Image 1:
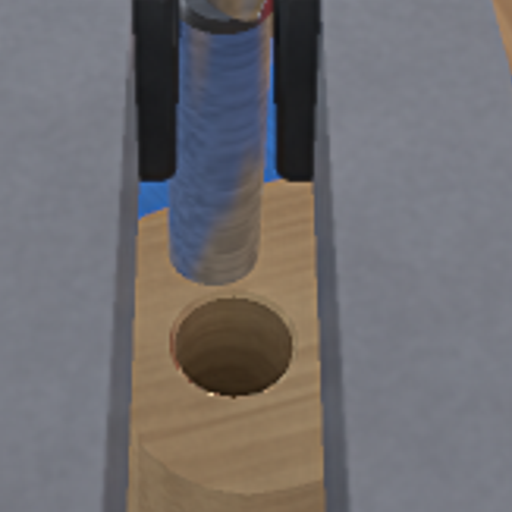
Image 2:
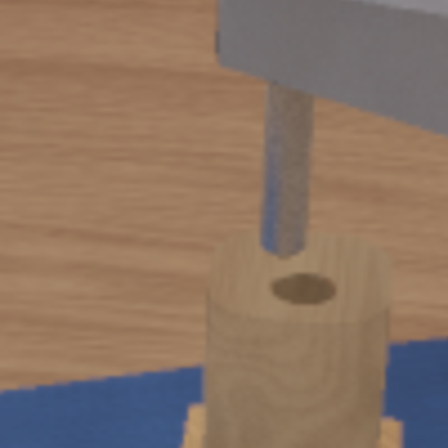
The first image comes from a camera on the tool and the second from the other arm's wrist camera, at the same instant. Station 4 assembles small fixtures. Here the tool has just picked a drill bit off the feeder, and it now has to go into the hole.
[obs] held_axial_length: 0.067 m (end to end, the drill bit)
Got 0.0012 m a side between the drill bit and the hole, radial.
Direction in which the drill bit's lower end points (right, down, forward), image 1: [-0.03, 0.76, 0.65]
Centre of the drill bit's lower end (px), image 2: (282, 247)
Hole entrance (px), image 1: (233, 342)
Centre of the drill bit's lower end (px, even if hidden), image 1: (213, 254)
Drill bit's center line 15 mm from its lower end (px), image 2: (287, 162)
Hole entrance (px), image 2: (303, 288)
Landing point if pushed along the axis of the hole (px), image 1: (211, 311)
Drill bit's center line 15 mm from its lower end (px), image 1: (217, 130)

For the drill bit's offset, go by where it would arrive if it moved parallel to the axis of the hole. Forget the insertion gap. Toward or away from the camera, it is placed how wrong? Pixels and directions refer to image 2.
Too much toward the camera

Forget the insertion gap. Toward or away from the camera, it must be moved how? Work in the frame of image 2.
Away from the camera

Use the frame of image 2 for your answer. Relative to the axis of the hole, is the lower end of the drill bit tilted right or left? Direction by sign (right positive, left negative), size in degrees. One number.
0

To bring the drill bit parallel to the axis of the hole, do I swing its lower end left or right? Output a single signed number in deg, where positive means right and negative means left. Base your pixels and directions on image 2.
0
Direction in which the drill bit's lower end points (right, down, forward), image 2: [-0.02, 0.75, 0.66]
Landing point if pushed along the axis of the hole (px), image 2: (280, 289)
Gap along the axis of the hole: 7.5 mm
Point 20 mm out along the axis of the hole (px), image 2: (309, 176)
